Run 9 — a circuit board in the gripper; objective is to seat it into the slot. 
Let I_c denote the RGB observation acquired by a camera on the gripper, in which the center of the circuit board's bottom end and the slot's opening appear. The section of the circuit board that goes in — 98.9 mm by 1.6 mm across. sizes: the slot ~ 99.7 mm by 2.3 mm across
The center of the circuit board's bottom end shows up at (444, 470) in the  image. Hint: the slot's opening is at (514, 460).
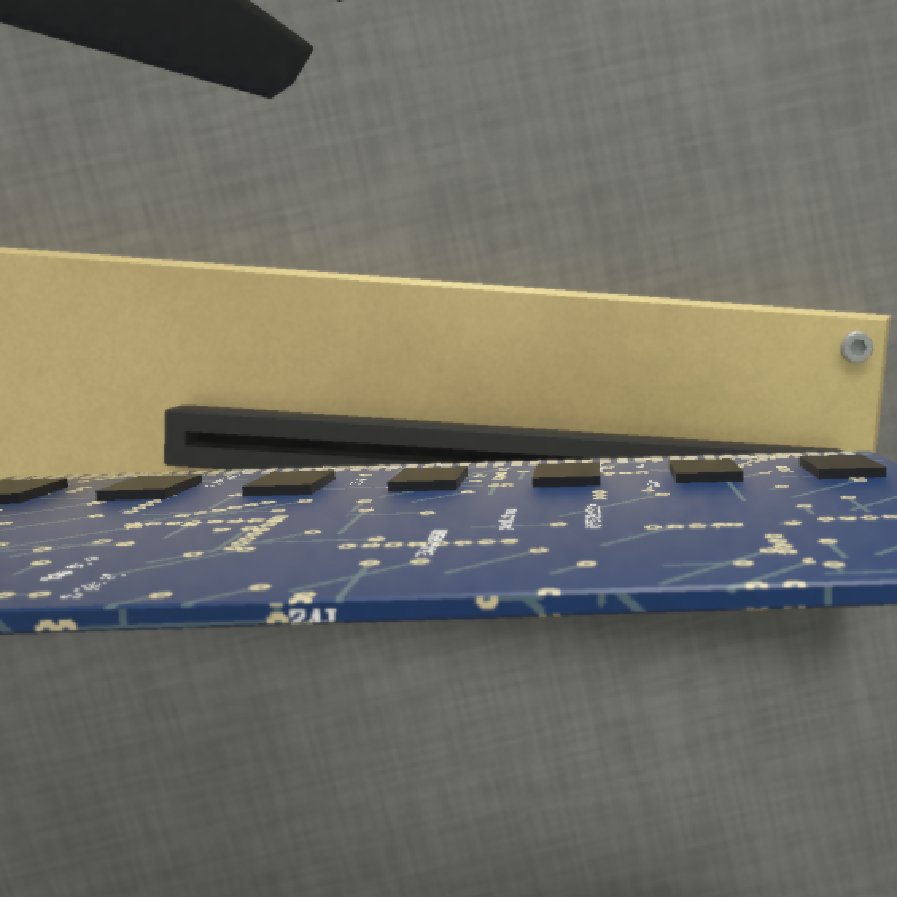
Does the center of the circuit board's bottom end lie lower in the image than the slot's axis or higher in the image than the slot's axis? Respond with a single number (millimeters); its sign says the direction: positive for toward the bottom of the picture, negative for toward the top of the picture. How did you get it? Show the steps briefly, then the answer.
Leading end at (444, 470), slot at (514, 460)
Gap along the axis ≈ 40.1 mm
Pushed straight in, it lands at (471, 429)
Its miss has a component of 31.5 px toward the top of the picture
Scale that way ≈ 6.43 px/mm
Offset = 31.5 / 6.43 = 4.9 mm
Answer: -4.9

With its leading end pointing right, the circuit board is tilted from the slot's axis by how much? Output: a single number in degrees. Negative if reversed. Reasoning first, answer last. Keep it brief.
Leading end at (444, 470)
50 mm back along its center line: (344, 576)
If it were straight, that would be at (368, 584)
The difference has a component of 23.5 px left
At about 14.8 px/mm, that's 23.5 / 14.8 = 1.6 mm
Its tail end leans asin(1.6 / 50) = 2° that way, so its leading end points right
Answer: 2

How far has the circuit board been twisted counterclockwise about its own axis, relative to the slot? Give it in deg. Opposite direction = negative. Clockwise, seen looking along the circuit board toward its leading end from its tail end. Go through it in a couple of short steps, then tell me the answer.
Across its leading end, its midline runs from (35, 482) to (847, 458)
Matched to the slot, that would run from (33, 441) to (845, 498)
So it's rolled about 6° counterclockwise
Answer: 6

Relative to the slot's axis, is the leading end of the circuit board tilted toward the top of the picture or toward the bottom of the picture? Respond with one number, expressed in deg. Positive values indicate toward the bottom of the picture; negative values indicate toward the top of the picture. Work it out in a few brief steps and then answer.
Leading end at (444, 470)
50 mm back along its center line: (344, 576)
If it were straight, that would be at (368, 584)
The difference has a component of 7.7 px toward the top of the picture
At about 14.26 px/mm, that's 7.7 / 14.26 = 0.5 mm
Its tail end leans asin(0.5 / 50) = 1° that way, so its leading end points toward the bottom of the picture
Answer: 1
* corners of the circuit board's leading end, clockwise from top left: (34, 475), (847, 451), (847, 464), (35, 489)
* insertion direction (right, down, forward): [-0.06, -0.13, 0.99]
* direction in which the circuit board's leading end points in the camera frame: [-0.02, -0.12, 0.99]
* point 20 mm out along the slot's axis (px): (509, 482)
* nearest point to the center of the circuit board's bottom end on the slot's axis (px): (501, 511)
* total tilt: 2 degrees
